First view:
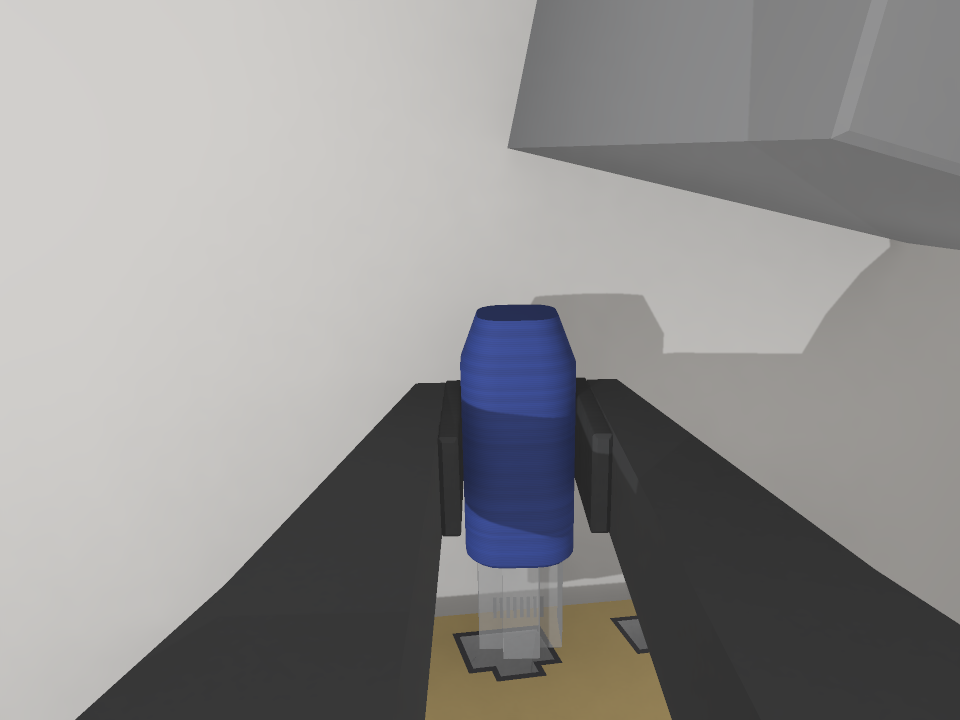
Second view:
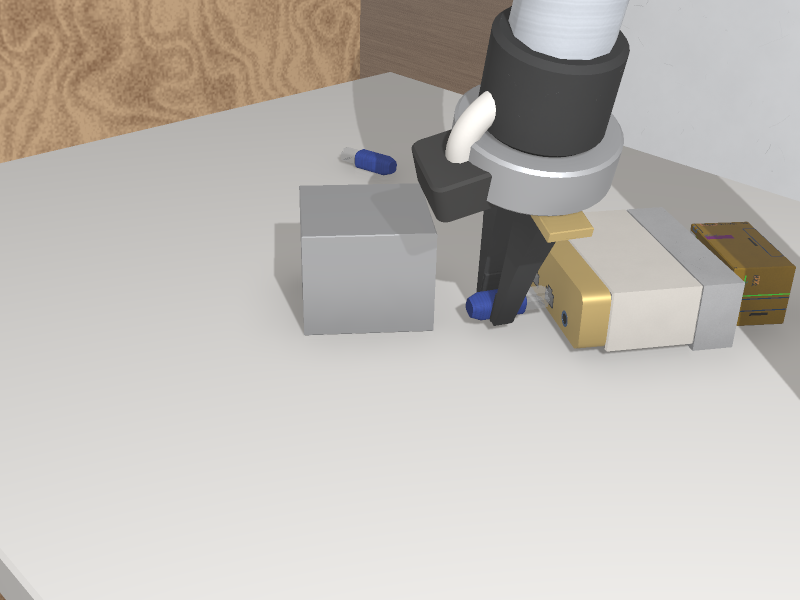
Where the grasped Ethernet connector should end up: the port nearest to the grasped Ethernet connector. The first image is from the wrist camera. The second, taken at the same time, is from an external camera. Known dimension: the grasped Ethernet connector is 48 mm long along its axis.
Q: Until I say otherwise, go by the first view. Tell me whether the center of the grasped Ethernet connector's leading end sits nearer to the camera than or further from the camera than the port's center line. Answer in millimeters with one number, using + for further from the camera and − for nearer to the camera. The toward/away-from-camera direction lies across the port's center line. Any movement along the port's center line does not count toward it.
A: 0.7

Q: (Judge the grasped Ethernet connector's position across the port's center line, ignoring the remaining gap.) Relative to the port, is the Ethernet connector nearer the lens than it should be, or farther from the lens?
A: Farther

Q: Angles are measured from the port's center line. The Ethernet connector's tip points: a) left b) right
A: b

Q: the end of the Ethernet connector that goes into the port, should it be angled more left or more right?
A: left

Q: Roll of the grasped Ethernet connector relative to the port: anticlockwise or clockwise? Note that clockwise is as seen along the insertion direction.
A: Clockwise

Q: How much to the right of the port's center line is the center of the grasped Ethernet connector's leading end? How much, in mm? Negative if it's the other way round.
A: 1.6

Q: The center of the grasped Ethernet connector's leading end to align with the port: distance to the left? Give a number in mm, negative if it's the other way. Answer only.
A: 1.6

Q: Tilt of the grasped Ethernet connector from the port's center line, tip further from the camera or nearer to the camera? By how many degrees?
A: 2.8° further

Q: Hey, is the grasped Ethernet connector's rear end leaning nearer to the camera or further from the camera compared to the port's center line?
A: Nearer
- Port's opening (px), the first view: x=506, y=648
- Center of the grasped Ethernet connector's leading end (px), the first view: x=519, y=634
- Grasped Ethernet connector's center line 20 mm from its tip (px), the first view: x=518, y=509
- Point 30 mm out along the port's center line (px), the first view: x=531, y=455
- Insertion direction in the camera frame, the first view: [-0.10, 0.96, 0.25]
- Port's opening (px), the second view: x=549, y=297
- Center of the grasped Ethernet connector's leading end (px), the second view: x=544, y=296
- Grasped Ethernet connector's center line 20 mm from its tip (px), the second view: x=513, y=300
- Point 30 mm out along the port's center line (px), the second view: x=499, y=301
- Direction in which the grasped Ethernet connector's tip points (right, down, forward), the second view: [0.94, -0.14, 0.29]
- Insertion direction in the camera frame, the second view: [0.98, -0.08, 0.19]
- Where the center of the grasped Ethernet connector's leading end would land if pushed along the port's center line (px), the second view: x=548, y=295
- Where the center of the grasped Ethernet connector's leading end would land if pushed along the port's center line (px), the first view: x=517, y=646

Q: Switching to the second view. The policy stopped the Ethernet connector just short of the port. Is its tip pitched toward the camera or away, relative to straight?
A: Its tip is pitched away from the camera.

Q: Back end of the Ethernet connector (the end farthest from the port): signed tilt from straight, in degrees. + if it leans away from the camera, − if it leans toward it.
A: -6.4°
